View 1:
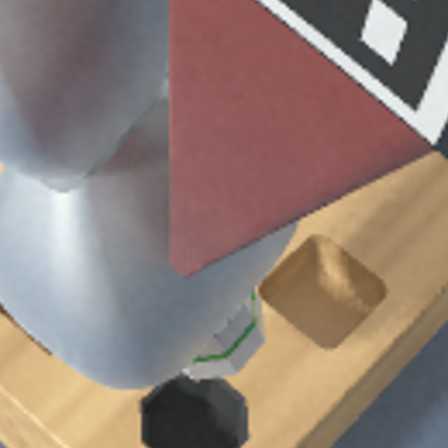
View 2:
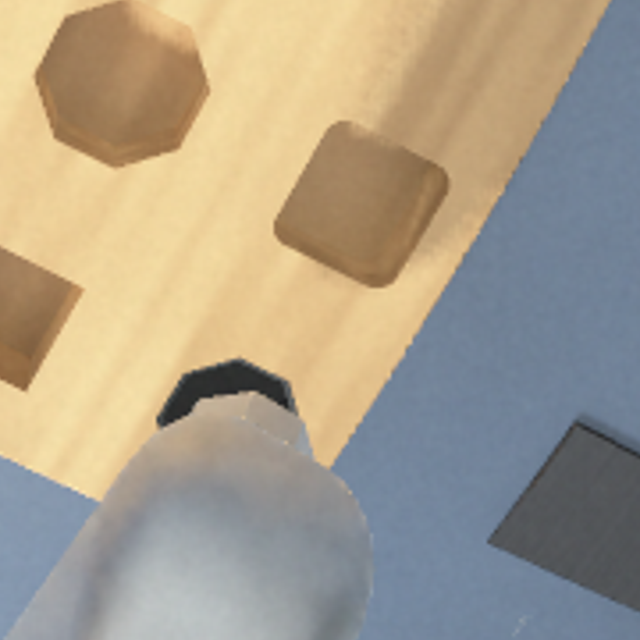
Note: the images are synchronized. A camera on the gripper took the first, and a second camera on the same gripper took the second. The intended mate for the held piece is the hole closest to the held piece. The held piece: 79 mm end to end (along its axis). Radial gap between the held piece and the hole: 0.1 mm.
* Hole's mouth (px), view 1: (194, 420)
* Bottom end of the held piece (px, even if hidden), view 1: (214, 332)
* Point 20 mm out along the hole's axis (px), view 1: (202, 359)
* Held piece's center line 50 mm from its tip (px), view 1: (93, 123)
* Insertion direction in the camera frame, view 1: [-0.01, 0.41, 0.91]
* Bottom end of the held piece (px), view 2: (246, 450)
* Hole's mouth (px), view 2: (229, 424)
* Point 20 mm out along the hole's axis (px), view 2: (243, 517)
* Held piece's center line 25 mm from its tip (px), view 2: (179, 610)
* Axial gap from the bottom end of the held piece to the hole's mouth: 16.7 mm
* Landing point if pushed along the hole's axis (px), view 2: (234, 377)
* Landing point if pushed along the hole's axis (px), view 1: (206, 384)
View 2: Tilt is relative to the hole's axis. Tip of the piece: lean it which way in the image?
Left
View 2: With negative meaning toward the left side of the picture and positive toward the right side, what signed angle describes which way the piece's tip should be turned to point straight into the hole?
-17.0°
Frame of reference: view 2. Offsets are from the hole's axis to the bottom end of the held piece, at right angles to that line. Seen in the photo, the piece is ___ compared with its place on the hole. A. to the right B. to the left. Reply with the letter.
A
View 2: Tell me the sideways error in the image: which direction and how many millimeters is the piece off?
Right, 1.3 mm
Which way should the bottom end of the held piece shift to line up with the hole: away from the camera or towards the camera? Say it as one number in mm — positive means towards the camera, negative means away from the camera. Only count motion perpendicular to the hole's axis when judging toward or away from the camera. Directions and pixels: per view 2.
-5.5
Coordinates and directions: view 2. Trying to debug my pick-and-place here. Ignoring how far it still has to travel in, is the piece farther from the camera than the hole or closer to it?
Closer
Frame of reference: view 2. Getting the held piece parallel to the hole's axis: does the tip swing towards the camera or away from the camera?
Away
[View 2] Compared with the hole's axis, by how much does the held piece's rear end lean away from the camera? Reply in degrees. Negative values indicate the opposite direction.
2.5
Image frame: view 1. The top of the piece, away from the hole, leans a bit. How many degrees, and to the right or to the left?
16.9° to the left
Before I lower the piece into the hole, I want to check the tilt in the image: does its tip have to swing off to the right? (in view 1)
No
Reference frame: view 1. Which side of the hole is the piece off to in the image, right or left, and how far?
Right, 1.0 mm
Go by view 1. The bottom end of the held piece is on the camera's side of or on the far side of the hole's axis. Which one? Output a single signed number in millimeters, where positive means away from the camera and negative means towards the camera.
5.5
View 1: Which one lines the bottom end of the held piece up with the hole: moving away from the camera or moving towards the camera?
Towards
